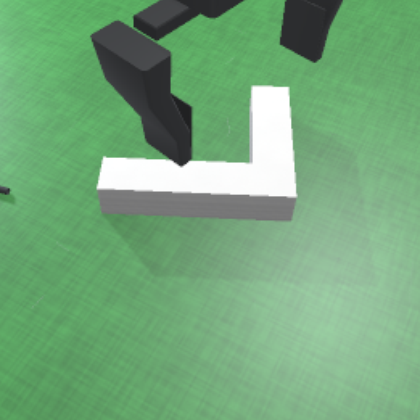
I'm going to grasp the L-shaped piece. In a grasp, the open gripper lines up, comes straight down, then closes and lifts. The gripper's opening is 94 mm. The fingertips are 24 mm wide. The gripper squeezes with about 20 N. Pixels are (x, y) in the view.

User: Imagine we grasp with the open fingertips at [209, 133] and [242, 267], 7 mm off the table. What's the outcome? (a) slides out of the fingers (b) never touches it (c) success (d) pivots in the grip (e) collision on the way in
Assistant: c
